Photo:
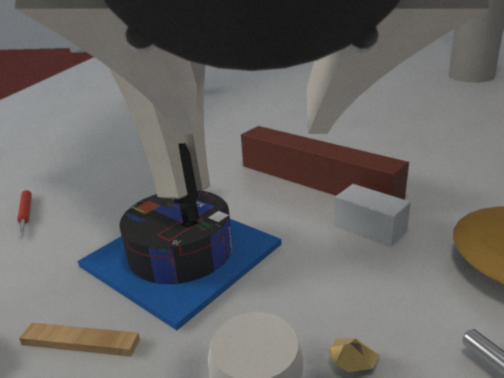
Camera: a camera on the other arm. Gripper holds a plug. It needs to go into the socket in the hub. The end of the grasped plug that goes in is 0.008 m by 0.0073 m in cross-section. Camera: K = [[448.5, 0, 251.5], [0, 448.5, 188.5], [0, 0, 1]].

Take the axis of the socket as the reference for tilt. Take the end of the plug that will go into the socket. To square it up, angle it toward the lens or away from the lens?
Away from the lens
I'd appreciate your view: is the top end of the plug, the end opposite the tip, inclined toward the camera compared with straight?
No
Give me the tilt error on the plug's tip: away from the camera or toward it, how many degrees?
Toward the camera, 17°
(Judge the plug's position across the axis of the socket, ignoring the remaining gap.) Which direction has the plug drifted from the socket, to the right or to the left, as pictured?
It has drifted to the right.
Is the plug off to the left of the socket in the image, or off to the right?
It's off to the right.
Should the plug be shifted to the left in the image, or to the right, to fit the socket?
It should be shifted to the left.
